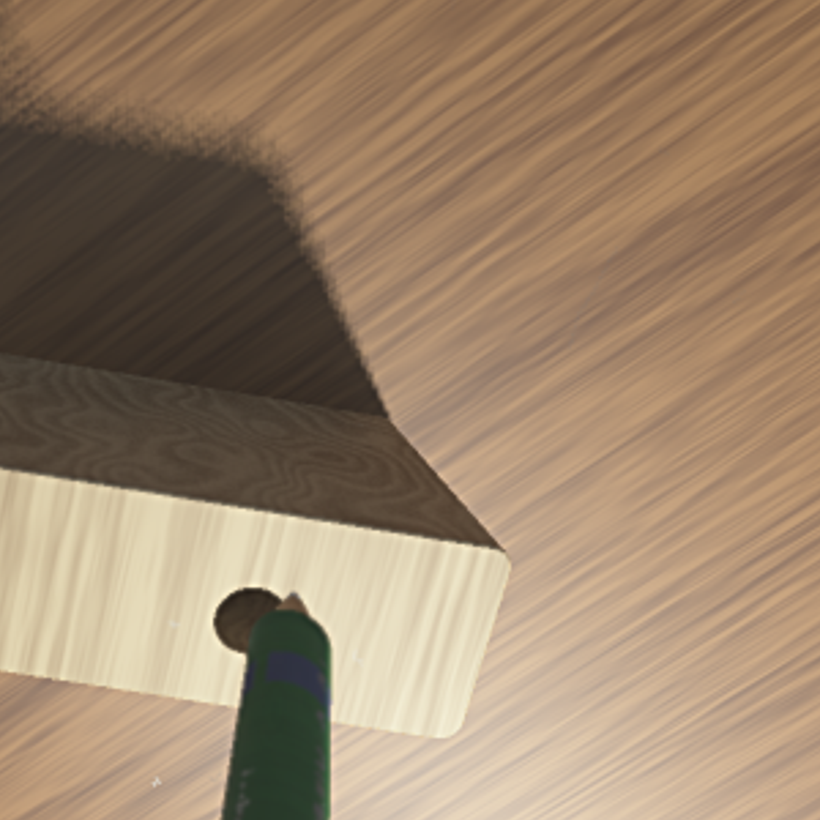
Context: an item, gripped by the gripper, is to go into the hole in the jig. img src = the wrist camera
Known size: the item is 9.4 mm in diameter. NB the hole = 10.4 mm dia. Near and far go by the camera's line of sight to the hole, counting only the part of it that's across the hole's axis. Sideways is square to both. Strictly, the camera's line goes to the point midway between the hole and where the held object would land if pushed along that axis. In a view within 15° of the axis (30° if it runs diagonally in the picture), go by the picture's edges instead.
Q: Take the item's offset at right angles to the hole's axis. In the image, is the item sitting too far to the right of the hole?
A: Yes

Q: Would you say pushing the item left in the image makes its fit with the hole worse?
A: No

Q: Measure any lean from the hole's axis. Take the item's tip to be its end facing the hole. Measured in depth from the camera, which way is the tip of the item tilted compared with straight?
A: Away from the camera

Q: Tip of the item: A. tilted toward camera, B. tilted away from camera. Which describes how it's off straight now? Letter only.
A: B

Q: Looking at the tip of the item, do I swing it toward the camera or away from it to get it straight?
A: Toward

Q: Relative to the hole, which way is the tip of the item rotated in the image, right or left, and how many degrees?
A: Right, 13 degrees

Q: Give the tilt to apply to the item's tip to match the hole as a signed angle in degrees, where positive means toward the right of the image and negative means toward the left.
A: -13°

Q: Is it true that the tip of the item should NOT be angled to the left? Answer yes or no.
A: no

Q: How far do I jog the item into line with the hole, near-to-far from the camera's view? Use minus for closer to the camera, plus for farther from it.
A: +7.2 mm

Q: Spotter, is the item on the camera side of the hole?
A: Yes

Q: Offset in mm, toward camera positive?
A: 7.2 mm
